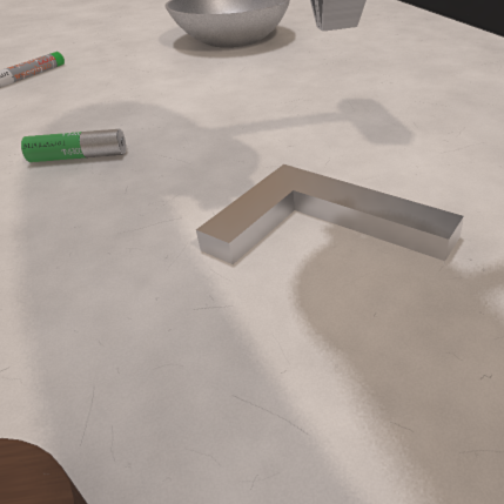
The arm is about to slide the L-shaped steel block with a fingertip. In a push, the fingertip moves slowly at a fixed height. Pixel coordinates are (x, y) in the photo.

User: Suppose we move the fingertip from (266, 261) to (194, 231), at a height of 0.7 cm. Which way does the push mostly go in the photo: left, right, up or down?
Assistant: left

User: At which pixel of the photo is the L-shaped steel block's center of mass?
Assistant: (320, 211)

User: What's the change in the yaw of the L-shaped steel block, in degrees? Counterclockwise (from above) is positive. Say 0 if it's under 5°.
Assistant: -26
